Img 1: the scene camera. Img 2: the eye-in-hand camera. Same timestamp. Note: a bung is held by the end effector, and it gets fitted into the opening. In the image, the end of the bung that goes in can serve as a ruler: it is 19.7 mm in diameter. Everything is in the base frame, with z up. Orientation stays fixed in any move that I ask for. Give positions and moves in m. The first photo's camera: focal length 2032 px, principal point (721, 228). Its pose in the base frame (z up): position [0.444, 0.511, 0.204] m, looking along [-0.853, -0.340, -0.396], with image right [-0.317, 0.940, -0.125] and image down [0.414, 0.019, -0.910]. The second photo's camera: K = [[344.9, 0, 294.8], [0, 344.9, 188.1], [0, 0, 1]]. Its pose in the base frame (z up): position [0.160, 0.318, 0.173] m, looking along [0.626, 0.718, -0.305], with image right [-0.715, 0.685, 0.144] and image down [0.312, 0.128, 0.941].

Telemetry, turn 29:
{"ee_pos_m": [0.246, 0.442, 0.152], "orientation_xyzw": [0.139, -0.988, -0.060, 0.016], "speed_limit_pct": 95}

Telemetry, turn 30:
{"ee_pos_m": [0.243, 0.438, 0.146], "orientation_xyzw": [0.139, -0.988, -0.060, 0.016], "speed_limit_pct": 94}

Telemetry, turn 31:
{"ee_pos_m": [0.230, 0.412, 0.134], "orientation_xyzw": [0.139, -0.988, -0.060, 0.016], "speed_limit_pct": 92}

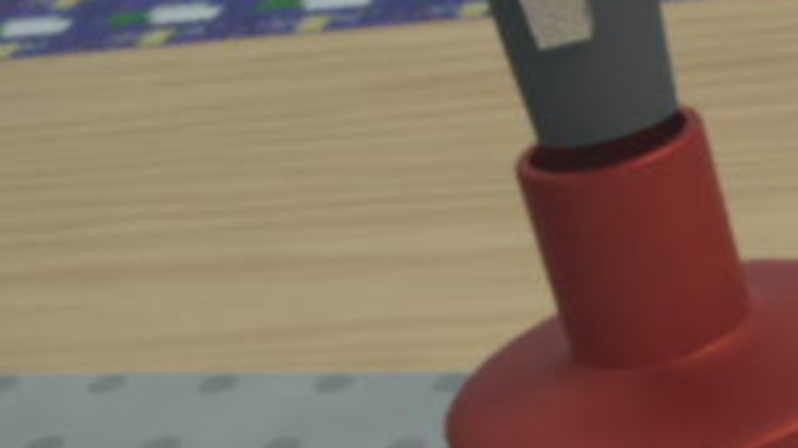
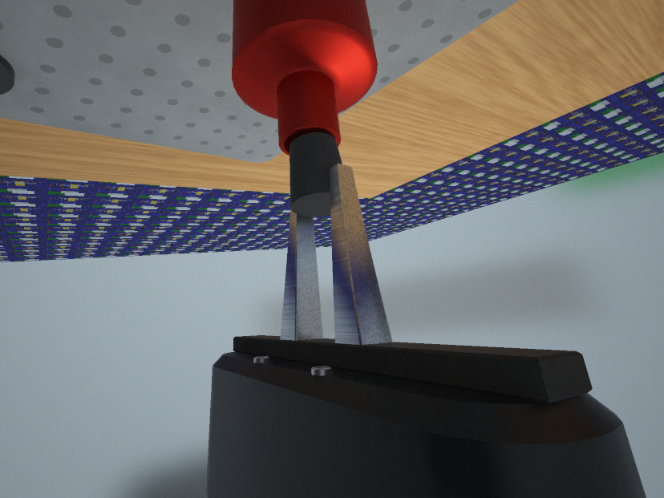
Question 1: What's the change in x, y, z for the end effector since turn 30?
[-0.013, -0.026, -0.012]

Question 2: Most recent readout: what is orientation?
[0.139, -0.988, -0.060, 0.016]
